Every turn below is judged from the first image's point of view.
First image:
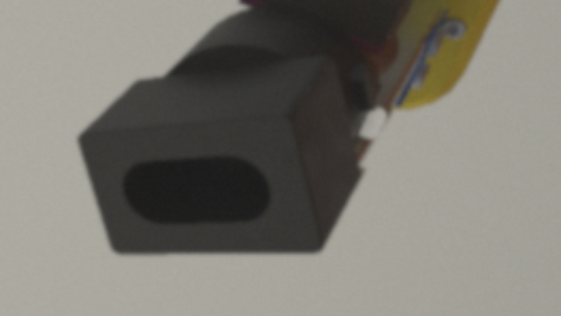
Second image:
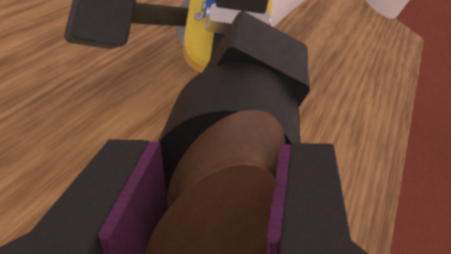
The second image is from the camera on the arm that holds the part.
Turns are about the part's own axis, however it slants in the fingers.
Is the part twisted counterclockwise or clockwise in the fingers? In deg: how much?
counterclockwise, 31.0 degrees

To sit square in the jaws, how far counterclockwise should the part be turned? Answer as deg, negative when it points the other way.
-31.0
